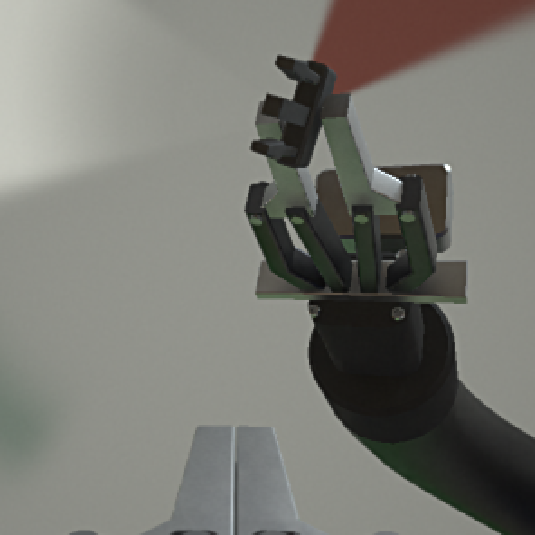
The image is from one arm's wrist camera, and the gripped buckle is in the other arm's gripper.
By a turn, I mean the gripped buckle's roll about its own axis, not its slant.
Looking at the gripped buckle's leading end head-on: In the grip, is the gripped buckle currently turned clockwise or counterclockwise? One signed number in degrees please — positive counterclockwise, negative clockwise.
-20

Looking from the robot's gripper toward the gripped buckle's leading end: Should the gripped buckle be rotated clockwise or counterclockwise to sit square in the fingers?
Clockwise

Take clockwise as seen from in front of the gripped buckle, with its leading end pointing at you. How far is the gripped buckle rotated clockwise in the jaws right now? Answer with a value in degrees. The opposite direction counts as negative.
20

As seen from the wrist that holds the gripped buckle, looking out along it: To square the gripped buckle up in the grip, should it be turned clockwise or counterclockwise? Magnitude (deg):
Clockwise, 20 deg
